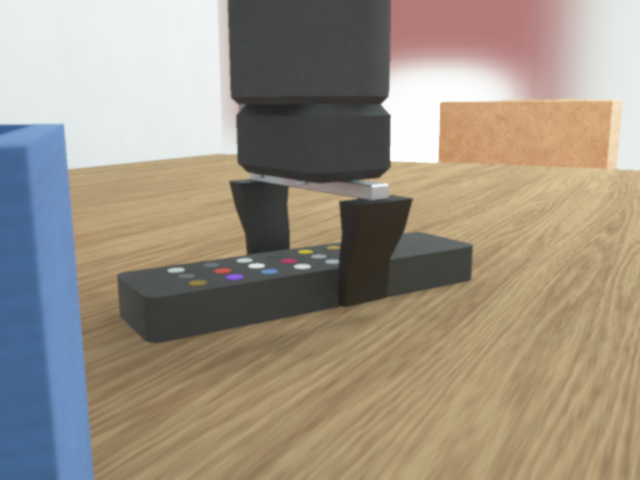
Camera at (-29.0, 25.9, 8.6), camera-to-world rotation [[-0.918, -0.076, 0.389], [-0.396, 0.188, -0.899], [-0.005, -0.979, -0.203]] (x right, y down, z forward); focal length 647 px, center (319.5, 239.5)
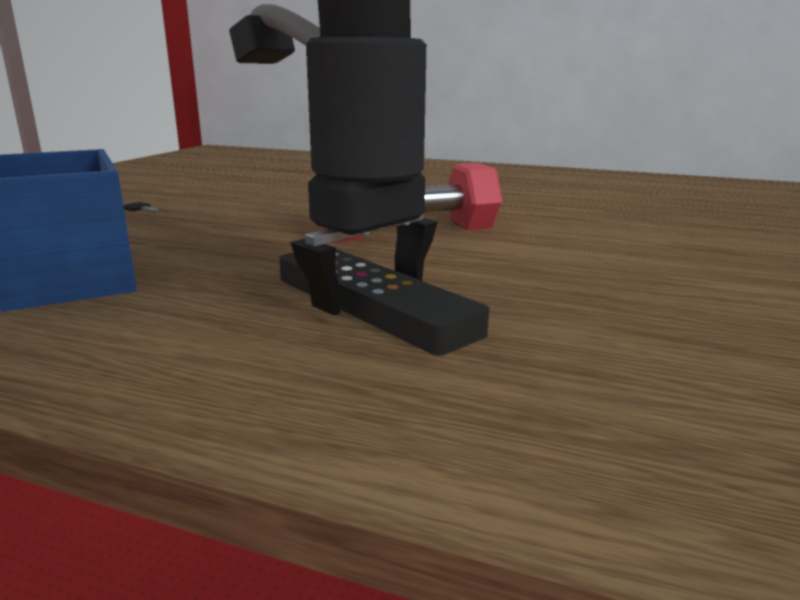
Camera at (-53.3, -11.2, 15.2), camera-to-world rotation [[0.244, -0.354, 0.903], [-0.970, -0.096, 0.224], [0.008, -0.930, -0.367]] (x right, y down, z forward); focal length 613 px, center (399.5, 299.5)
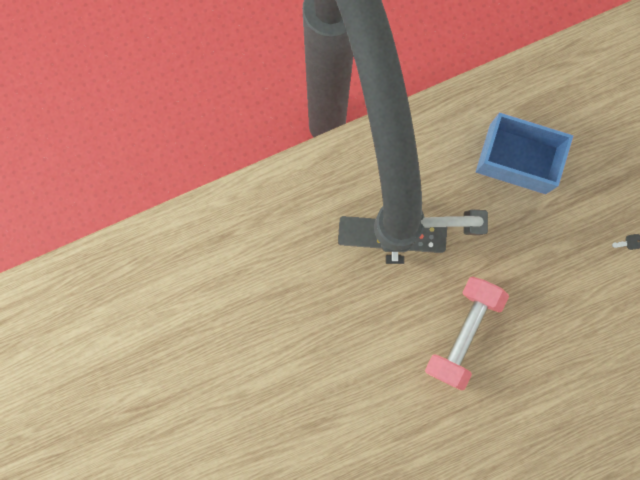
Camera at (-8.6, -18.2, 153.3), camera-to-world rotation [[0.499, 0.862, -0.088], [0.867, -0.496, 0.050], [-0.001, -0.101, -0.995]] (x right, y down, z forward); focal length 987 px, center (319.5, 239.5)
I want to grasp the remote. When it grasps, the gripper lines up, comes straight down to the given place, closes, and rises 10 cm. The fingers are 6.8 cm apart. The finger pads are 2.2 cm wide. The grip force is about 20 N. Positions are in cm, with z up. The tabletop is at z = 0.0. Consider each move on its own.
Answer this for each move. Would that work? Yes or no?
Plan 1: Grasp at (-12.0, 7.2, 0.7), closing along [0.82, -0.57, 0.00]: No
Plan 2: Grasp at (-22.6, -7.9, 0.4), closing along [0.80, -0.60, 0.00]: No
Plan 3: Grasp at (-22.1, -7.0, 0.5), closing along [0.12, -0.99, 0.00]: No
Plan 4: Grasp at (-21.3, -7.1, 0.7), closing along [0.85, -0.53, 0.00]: Yes
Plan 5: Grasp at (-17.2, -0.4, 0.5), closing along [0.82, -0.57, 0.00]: Yes
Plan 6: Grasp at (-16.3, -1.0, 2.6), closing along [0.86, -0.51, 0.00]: No
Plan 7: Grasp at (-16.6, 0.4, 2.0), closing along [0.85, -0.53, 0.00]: No
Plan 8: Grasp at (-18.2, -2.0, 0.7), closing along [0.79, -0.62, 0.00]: Yes
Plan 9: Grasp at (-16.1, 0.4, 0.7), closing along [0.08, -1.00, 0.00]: No
